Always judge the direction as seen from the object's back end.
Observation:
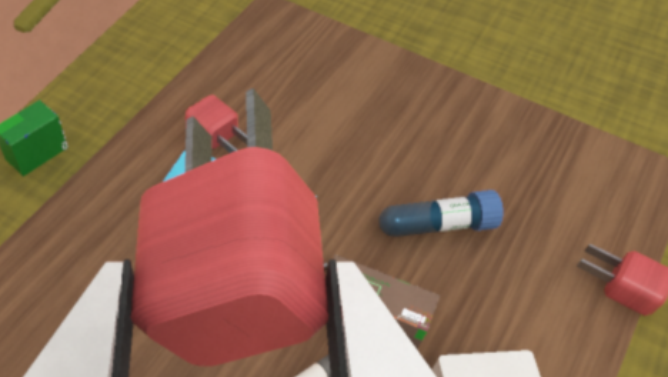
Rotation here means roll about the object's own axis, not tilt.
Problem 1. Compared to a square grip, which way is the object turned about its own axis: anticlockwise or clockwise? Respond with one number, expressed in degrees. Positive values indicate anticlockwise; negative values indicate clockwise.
32
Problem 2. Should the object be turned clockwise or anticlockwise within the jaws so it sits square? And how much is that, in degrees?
Clockwise, 32 degrees
